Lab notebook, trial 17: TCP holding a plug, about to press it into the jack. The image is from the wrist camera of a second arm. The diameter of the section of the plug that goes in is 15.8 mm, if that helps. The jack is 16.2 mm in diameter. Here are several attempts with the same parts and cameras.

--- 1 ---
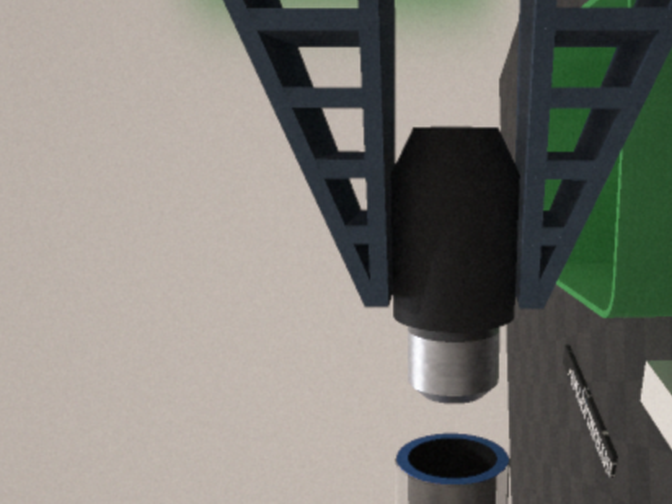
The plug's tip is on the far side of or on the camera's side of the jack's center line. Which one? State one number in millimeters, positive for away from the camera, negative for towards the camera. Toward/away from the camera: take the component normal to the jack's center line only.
0.0

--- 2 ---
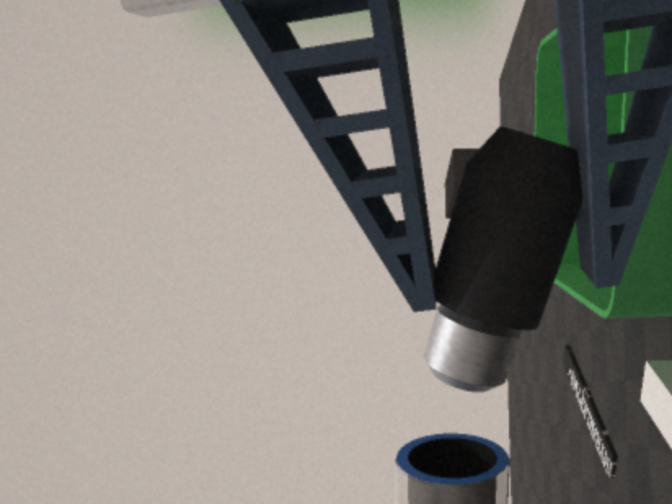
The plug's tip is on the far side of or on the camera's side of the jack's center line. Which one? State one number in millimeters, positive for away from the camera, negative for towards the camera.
6.3

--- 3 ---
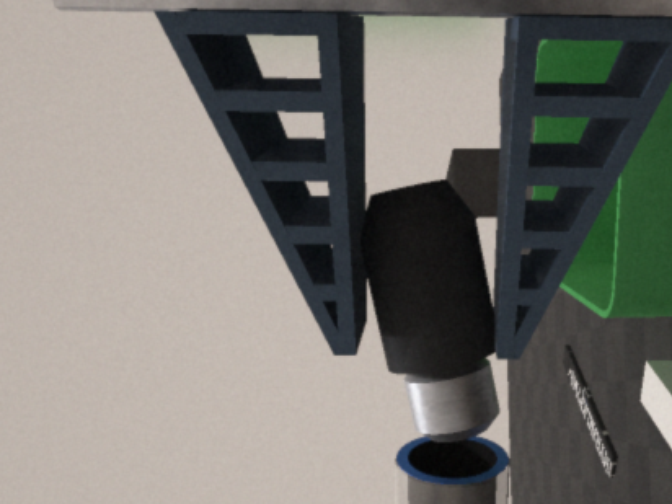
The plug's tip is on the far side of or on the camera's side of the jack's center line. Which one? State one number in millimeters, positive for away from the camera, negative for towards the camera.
2.4

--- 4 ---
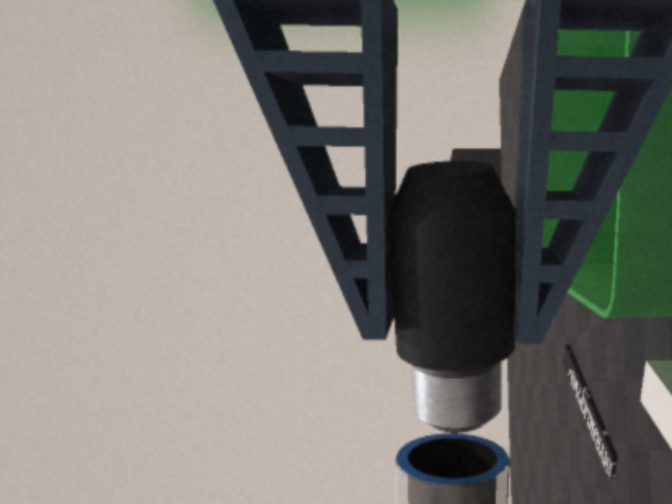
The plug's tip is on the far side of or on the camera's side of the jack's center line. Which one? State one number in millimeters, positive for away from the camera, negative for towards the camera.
1.7

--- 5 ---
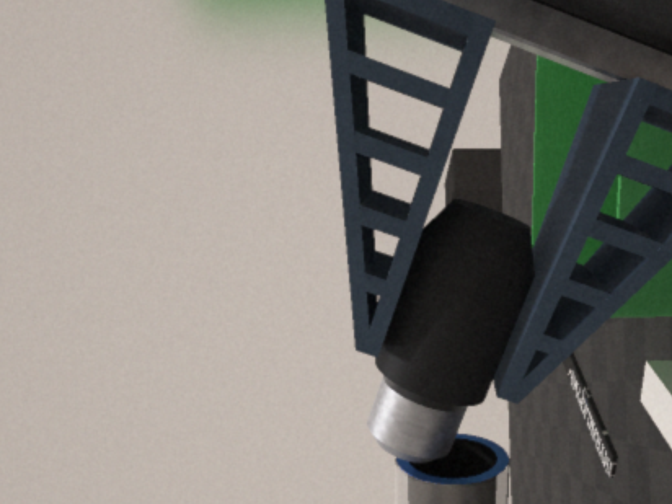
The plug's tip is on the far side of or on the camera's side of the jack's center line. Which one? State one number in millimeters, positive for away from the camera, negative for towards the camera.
0.6

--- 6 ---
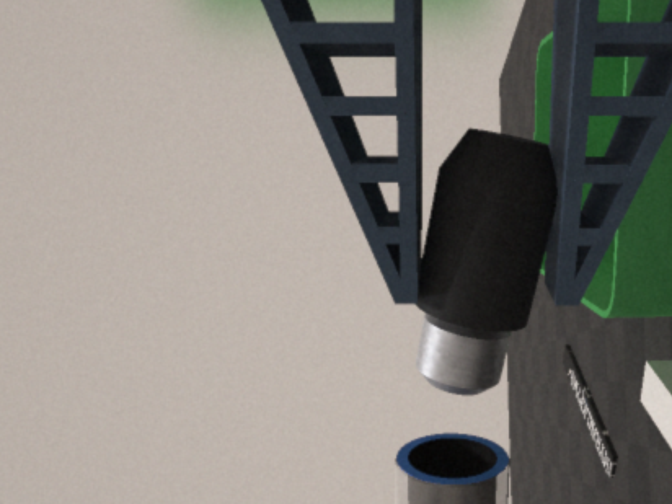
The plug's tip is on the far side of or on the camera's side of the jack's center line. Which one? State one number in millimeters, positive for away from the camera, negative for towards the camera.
6.5

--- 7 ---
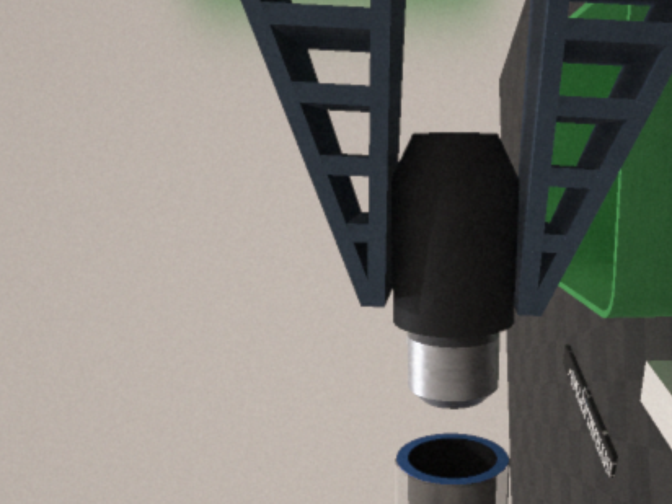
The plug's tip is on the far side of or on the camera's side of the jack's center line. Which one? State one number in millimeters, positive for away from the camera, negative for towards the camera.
-0.2

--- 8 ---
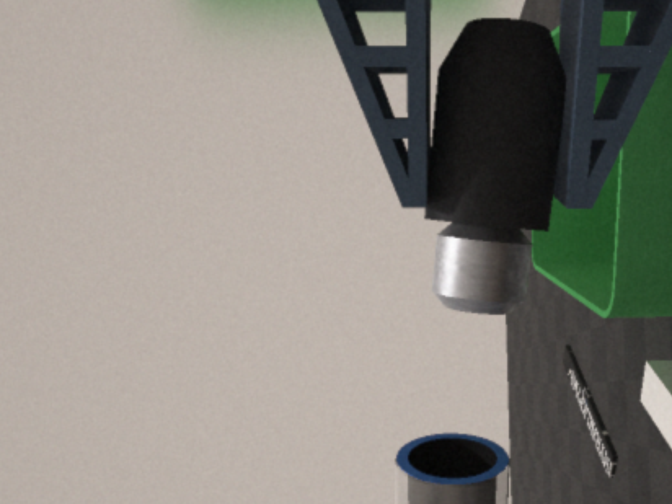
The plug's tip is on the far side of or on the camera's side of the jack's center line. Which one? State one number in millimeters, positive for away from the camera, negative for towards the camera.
0.0
